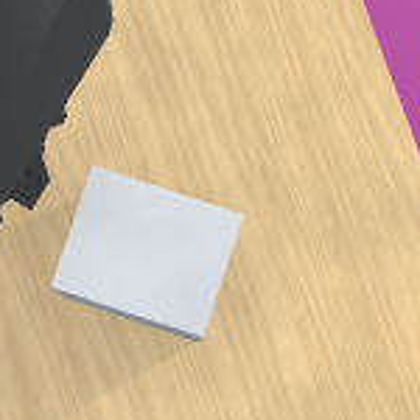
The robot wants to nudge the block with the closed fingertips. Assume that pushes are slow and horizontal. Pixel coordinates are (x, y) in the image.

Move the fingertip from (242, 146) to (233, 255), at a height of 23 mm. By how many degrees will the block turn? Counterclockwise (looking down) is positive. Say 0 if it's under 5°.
-25
